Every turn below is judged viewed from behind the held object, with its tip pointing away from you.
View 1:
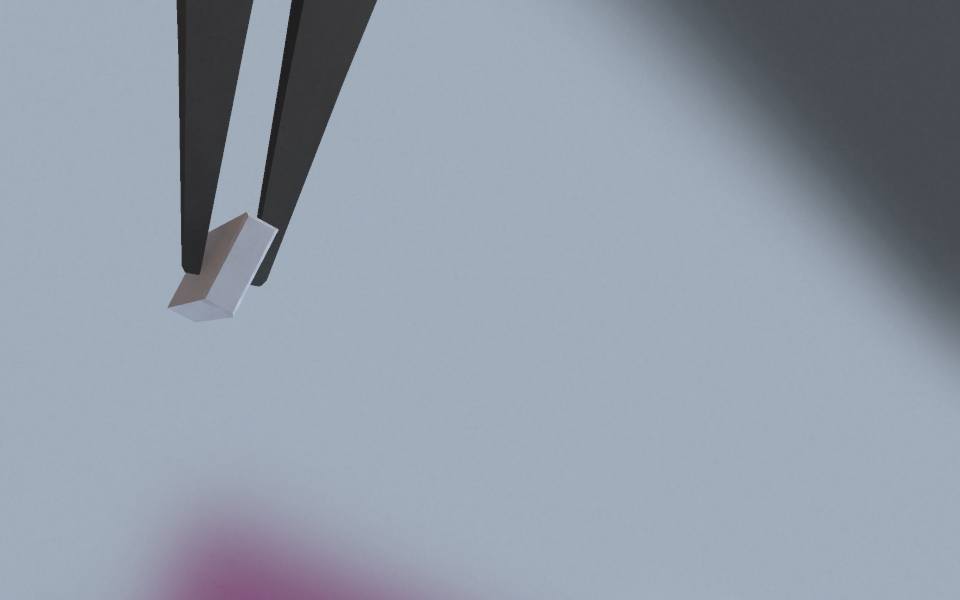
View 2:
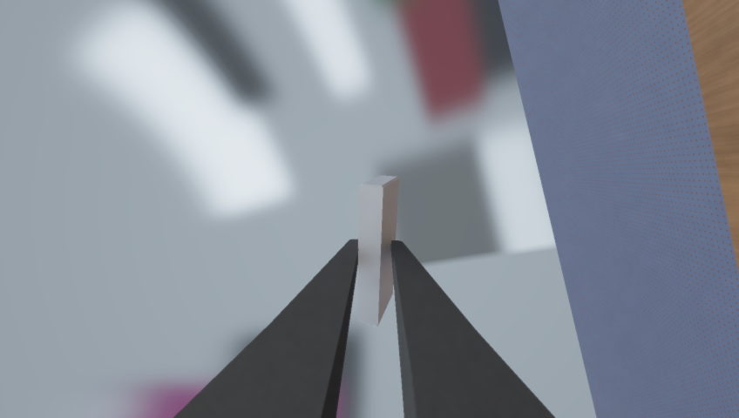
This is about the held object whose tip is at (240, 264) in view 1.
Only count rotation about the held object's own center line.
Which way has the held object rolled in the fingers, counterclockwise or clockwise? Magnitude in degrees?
17 degrees counterclockwise
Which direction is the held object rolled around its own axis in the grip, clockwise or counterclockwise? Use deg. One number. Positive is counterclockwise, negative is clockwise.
17
